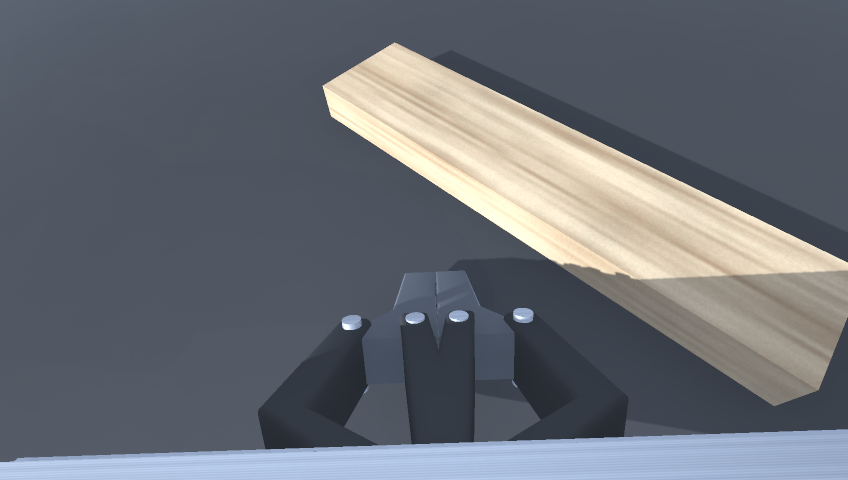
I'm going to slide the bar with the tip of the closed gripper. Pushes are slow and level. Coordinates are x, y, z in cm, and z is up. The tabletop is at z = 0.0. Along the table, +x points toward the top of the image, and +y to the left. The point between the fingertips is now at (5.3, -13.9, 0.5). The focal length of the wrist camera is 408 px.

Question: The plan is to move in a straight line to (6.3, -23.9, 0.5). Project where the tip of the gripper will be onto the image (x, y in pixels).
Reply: (738, 256)

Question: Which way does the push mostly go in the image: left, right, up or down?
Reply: right

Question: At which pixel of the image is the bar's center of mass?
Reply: (532, 174)

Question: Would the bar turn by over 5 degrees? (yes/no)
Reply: yes

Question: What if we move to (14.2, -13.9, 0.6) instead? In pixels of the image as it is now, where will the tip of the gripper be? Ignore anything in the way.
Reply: (432, 111)

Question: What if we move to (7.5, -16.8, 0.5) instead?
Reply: (516, 232)
